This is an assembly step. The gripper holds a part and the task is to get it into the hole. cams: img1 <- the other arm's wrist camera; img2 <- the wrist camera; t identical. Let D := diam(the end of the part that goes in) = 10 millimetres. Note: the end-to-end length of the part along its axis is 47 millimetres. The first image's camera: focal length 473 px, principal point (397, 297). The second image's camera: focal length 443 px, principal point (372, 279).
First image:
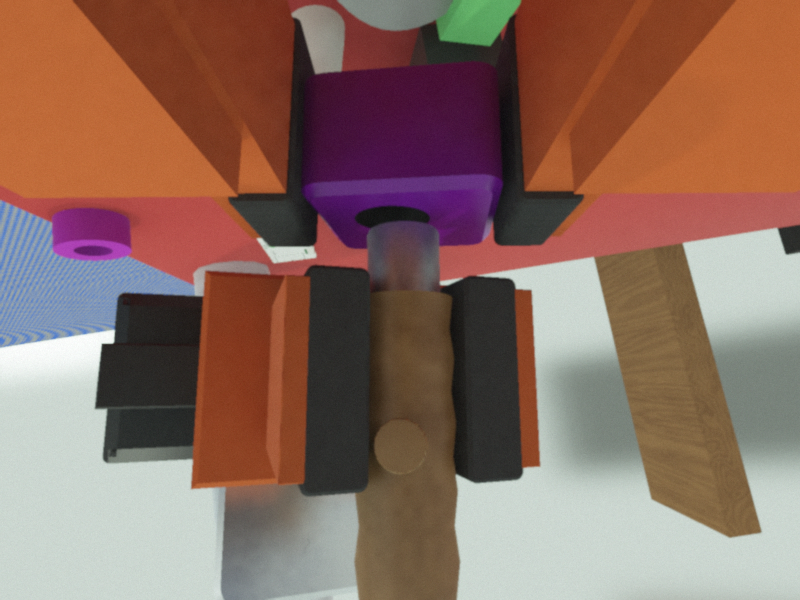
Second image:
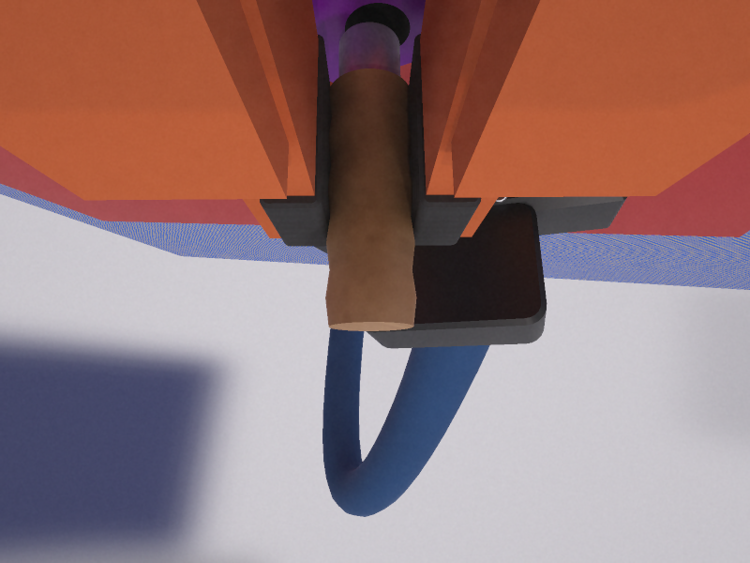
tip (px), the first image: (403, 232)
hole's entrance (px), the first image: (392, 219)
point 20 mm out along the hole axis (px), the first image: (392, 361)
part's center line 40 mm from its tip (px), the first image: (406, 538)
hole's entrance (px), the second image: (377, 29)
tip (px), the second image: (369, 44)
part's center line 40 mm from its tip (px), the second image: (370, 281)
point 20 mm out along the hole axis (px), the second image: (378, 139)
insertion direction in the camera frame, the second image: [-0.01, -0.97, 0.23]
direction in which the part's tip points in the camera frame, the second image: [-0.01, -0.98, 0.21]
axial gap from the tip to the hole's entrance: 2 mm
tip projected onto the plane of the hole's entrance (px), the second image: (369, 33)
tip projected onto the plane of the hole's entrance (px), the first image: (403, 218)
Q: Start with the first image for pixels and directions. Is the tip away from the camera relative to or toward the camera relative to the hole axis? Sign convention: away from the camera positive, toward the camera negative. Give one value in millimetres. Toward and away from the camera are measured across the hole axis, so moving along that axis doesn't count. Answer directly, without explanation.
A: 0
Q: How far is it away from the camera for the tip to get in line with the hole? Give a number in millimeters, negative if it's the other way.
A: 0
